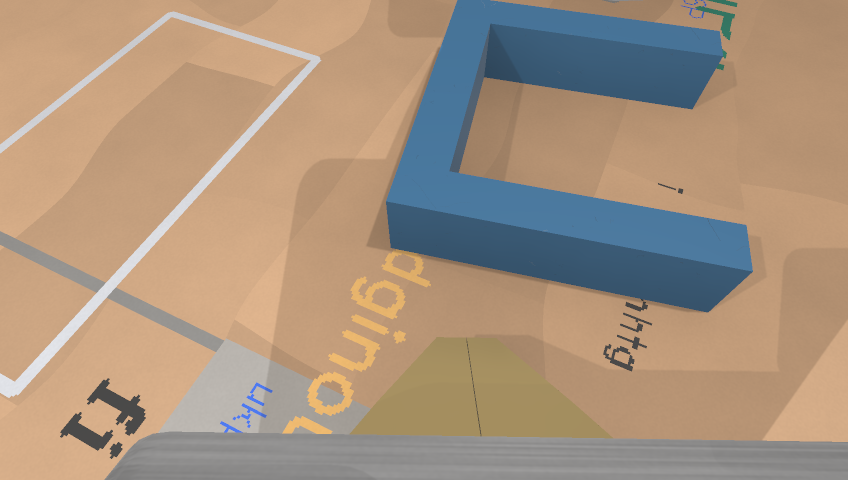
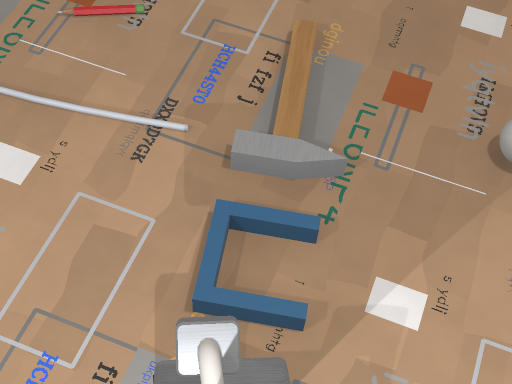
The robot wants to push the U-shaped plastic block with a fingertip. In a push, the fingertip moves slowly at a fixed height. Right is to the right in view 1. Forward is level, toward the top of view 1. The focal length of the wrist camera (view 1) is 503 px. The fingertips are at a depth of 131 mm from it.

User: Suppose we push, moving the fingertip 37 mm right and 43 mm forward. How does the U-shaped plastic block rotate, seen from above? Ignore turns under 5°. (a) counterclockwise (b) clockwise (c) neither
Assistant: a

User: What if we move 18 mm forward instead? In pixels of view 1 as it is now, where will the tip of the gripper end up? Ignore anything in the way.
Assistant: (462, 296)

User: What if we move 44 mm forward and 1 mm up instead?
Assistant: (459, 218)
